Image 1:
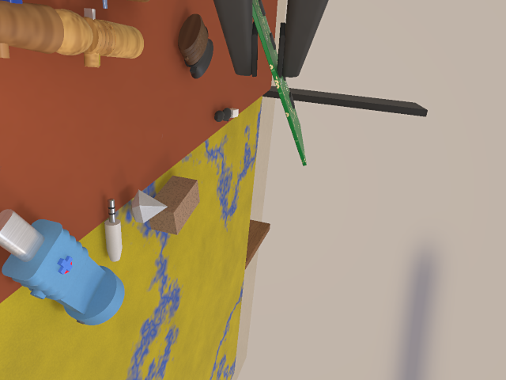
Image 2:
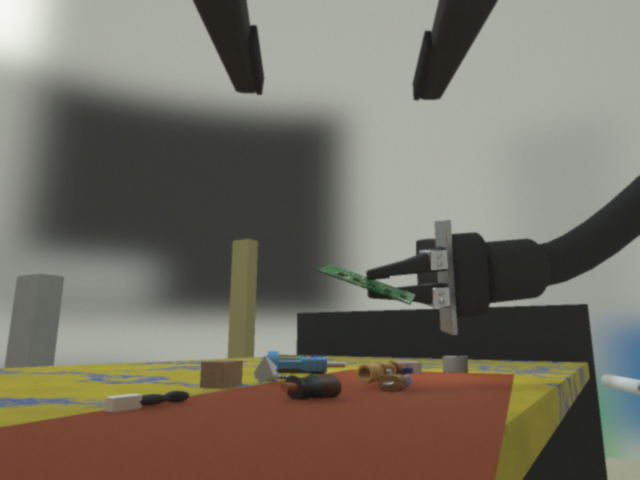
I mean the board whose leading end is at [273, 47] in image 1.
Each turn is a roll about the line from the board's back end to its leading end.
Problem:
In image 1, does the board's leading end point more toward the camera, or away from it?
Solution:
Away

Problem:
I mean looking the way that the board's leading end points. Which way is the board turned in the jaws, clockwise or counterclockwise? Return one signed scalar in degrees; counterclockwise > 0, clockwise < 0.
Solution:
22
